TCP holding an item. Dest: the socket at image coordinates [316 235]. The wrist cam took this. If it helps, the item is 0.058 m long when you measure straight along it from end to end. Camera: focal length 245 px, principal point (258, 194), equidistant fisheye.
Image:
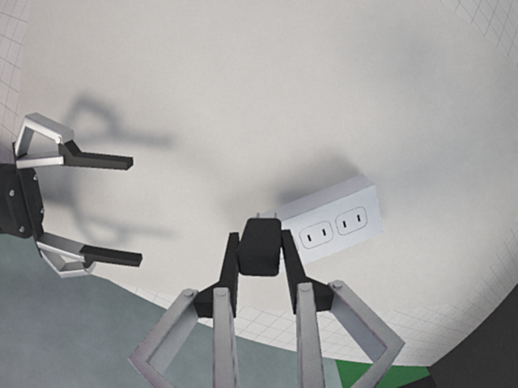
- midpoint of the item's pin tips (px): (267, 216)
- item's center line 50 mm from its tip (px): (259, 257)
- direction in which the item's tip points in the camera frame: [0.12, -0.38, 0.92]
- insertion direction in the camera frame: [-0.03, -0.40, 0.91]
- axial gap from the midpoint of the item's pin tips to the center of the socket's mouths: 1.2 mm
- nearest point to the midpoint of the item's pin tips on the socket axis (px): (317, 236)
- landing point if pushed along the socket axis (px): (266, 215)
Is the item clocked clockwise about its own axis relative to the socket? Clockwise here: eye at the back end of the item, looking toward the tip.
yes
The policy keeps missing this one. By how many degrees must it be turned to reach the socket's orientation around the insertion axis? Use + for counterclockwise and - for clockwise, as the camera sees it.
20°
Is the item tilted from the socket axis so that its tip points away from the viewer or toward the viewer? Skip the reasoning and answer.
away
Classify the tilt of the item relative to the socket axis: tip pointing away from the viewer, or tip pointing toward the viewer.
away
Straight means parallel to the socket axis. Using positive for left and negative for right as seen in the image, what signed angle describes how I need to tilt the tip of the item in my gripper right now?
8°
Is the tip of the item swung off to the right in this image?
Yes.
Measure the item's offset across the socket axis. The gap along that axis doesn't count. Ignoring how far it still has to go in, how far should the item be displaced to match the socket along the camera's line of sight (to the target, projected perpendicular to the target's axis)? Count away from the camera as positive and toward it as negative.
+30.3 mm
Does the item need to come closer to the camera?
No.
